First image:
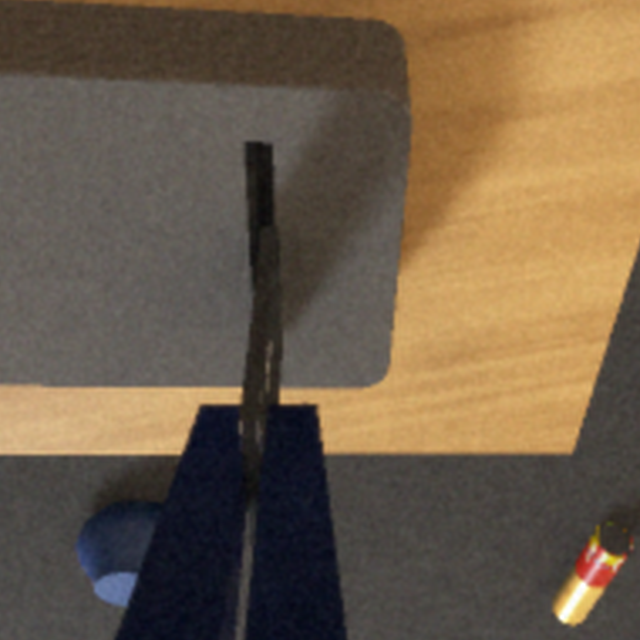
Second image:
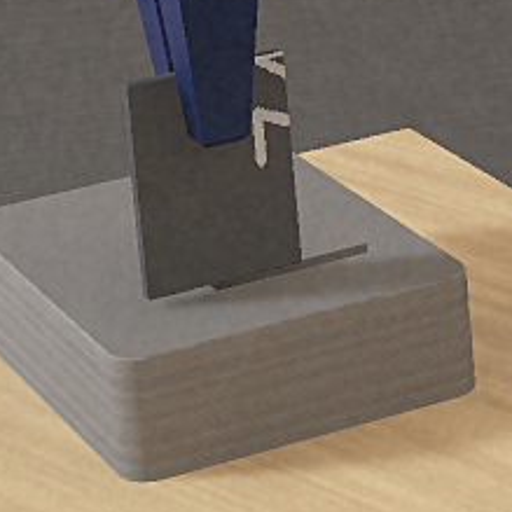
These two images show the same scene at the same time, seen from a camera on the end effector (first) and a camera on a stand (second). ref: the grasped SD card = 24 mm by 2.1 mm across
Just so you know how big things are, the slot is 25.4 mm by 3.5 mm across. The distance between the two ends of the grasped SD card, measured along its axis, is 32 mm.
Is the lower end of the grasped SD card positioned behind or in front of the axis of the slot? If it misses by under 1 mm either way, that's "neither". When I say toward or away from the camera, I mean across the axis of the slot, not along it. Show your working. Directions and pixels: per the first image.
The first image: leading end at (273, 290), slot at (261, 221)
The second image: leading end at (223, 279), slot at (292, 266)
Let g be the gap along the axis, d the offset away from the first image's camera, and s the offset to the right in the first image
s ≈ 2.5 mm
In the first image it looks 9.3 mm out along the axis: 0.64 g + 0.77 d - 0.01 s = 9.3
In the second image it looks -0.8 mm out along the axis: 0.94 g - 0.09 d - 0.34 s = -0.8
Solving: g = 1.1 mm, d = 11.2 mm
So: Behind
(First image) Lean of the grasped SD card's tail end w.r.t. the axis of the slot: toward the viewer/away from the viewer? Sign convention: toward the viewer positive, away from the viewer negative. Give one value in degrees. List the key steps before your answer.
Leading end at (273, 290)
30 mm back along its center line: (255, 473)
If it were straight, that would be at (255, 473)
The difference has a component of 0.4 px toward the viewer
At about 5.18 px/mm, that's 0.4 / 5.18 = 0.1 mm
Its tail end leans asin(0.1 / 30) = 0° that way
So: 0
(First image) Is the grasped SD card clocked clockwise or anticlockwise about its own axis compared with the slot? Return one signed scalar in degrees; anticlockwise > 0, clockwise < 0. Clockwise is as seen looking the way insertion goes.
1
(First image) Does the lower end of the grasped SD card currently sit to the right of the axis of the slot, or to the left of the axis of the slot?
Right
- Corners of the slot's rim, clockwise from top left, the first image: (243, 141), (273, 142), (276, 291), (251, 290)
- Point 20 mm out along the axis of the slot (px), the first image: (248, 332)
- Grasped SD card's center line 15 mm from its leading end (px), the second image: (213, 180)
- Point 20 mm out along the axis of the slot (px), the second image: (280, 136)
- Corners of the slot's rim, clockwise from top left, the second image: (207, 283), (366, 243), (376, 250), (216, 290)
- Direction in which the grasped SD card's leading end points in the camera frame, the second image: [0.07, 0.98, 0.18]
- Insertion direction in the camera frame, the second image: [0.08, 0.98, 0.19]
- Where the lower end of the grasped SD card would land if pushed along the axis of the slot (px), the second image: (224, 287)
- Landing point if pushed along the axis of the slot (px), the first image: (273, 284)
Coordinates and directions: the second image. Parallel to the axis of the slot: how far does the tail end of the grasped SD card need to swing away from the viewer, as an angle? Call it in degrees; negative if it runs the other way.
0
